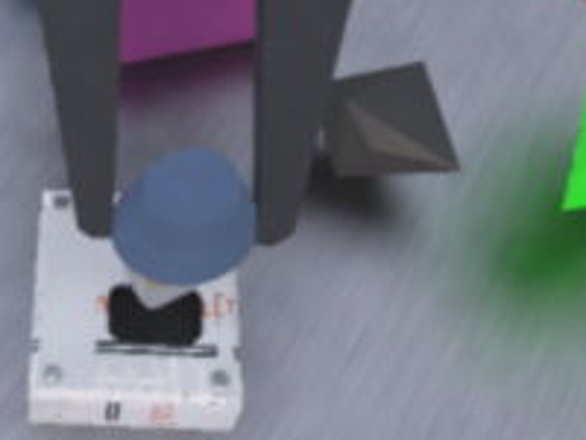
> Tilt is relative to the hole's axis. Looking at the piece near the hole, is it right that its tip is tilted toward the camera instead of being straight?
No

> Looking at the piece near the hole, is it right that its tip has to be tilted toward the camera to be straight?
Yes

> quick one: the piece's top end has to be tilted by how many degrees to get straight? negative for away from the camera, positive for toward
-2°

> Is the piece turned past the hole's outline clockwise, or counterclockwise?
counterclockwise

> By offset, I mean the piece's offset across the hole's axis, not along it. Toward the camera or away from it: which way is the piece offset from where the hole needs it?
Toward

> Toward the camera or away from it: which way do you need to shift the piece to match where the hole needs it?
Away

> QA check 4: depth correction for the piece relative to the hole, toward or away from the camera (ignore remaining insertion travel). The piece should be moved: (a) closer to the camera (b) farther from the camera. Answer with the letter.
b

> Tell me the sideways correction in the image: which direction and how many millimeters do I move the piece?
Left, 2.0 mm

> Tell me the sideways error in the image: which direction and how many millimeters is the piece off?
Right, 2.0 mm

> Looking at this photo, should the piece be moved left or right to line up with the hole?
It should be moved left.

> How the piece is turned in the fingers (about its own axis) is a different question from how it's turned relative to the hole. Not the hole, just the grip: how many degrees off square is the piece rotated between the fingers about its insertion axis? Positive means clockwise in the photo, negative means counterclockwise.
-31°

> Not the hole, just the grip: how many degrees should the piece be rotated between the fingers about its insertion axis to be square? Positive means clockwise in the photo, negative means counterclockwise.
31°

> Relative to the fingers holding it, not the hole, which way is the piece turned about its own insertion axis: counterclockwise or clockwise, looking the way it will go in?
Counterclockwise
